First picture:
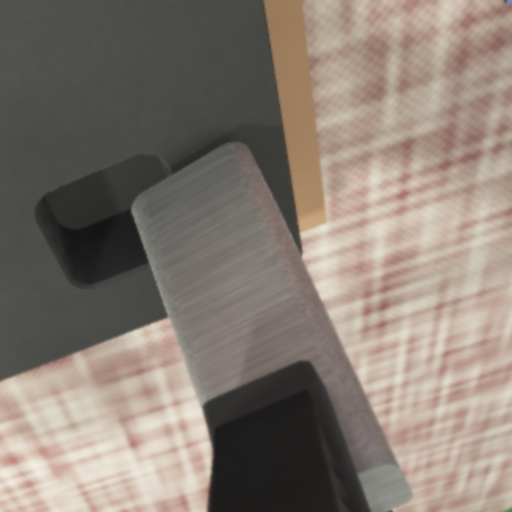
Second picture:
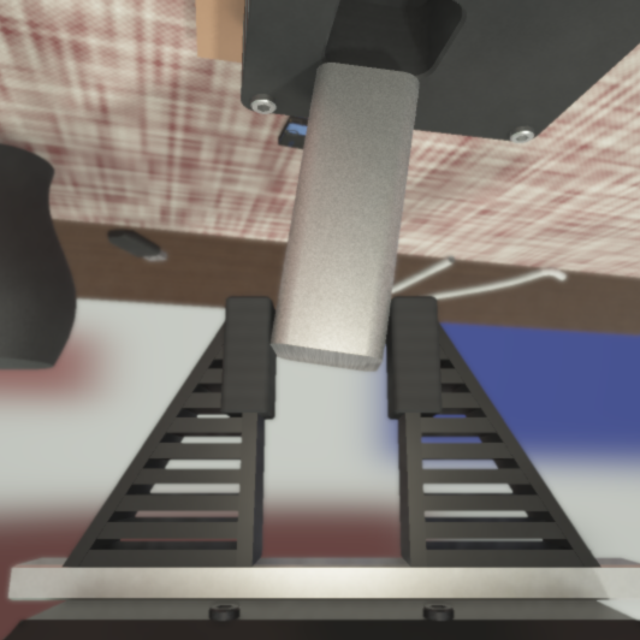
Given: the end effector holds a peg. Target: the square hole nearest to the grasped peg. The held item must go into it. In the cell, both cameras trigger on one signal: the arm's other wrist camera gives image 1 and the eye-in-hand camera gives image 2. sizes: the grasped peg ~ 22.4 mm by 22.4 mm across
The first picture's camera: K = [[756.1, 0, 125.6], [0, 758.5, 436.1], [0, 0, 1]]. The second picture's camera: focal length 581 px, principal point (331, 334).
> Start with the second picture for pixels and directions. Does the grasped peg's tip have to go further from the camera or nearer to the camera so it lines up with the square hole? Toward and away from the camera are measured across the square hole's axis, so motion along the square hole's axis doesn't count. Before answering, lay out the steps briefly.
The second picture: tip at (365, 98), square hole at (390, 39)
The first picture: tip at (205, 207), square hole at (116, 226)
Let g be the gap along the axis, d the offset away from the second picture's camera, and s the offset to the right in the second picture
s ≈ -5.3 mm
In the second picture it looks 11.8 mm out along the axis: 0.8 g + 0.59 d + 0.01 s = 11.8
In the first picture it looks 16.4 mm across the axis (right is positive): 0.93 d - 0.36 s = 16.4
Solving: g = 3.3 mm, d = 15.6 mm
Answer: nearer

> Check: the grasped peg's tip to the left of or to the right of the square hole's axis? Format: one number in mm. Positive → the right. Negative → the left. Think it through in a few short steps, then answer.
Tip at (365, 98), square hole at (390, 39)
Gap along the axis ≈ 3.3 mm
Pushed straight in, it lands at (365, 85)
Its miss has a component of 24.7 px to the left
Scale that way ≈ 4.65 px/mm
Offset = 24.7 / 4.65 = 5.3 mm
Answer: -5.3

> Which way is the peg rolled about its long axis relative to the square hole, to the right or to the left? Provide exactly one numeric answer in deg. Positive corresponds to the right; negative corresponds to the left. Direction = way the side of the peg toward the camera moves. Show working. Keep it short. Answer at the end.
Across its tip, its midline runs from (317, 92) to (414, 105)
Matched to the square hole, that would run from (318, 86) to (412, 110)
So it's rolled about 12° to the left
Answer: -12

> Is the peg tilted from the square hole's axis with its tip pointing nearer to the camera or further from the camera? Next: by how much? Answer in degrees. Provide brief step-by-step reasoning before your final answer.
If it were straight, the peg would be seen about 58° from end-on
It's seen about 57° from end-on
Its back end leans 58 - 57 = 1° nearer to the camera, so its tip points further from the camera
Answer: 1 deg further

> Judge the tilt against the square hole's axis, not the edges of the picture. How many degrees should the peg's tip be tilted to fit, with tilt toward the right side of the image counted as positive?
-8°

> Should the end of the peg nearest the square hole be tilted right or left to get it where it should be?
left
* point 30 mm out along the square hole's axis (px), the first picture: (152, 345)
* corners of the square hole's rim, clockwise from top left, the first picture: (30, 201), (160, 148), (192, 248), (78, 293)
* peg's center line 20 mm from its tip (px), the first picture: (240, 293)
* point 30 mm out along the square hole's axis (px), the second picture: (391, 178)
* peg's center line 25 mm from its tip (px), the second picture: (350, 200)
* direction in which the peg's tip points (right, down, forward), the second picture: [0.15, -0.97, 0.19]
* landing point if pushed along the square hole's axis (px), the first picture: (200, 195)
